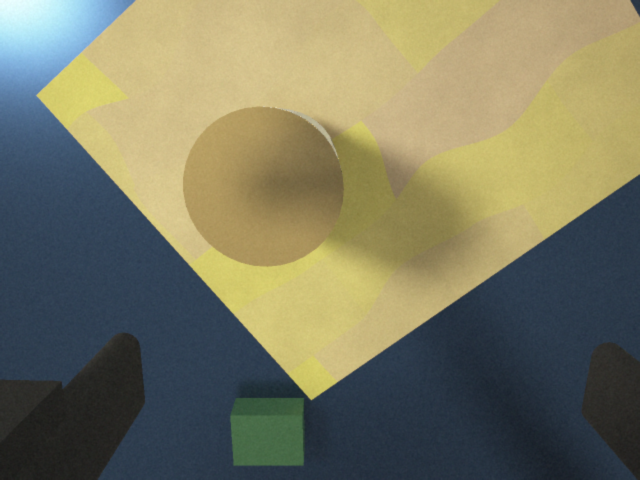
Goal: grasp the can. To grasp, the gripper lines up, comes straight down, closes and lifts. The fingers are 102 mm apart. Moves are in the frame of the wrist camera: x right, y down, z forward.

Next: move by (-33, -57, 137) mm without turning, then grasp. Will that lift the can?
Yes.

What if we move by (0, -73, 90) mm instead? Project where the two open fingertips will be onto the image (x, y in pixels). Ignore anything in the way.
(224, 139) and (463, 143)

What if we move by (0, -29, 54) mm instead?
(203, 244) and (494, 250)
